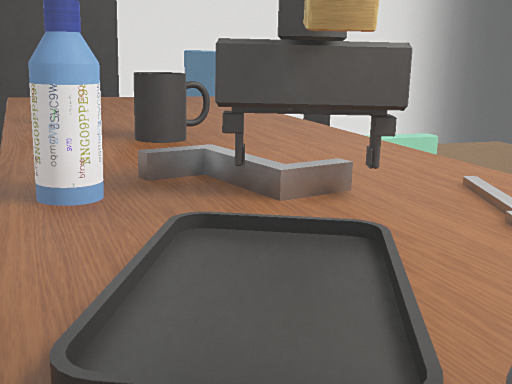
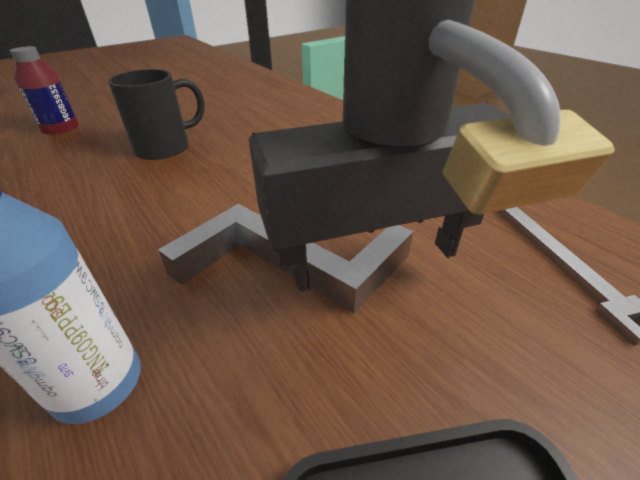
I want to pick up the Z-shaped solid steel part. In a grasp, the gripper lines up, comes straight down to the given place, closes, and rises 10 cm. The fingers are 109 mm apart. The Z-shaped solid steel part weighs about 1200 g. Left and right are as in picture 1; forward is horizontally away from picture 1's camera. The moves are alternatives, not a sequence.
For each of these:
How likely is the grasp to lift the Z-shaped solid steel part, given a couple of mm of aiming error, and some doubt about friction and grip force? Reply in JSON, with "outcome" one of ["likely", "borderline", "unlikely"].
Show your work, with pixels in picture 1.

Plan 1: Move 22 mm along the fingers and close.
Open fingertips: (244, 188) and (366, 191)
Their height above the table: 7 mm
Way in: clear.
The fingers overlap it by 21 mm from their tips.
They meet a corner or a slope.
That's too steep for friction to hold.
Answer: {"outcome": "unlikely"}

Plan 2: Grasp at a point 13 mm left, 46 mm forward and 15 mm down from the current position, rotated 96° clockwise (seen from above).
Open fingertips: (286, 184) and (290, 162)
Their height above the table: 13 mm
Way in: a finger hits the Z-shaped solid steel part at (276, 168).
Answer: {"outcome": "unlikely"}
